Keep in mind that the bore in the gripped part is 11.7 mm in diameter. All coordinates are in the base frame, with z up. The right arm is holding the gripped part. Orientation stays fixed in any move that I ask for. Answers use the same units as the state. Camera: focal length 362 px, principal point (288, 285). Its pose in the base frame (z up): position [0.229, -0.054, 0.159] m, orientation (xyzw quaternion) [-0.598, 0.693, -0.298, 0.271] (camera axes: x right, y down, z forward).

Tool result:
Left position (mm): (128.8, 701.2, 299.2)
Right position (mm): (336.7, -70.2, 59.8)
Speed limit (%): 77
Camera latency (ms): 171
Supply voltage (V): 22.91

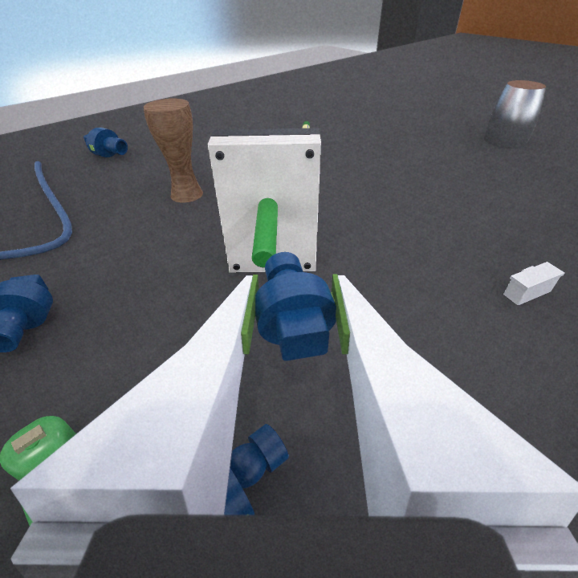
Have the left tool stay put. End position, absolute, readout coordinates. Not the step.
(128.8, 701.2, 299.2)
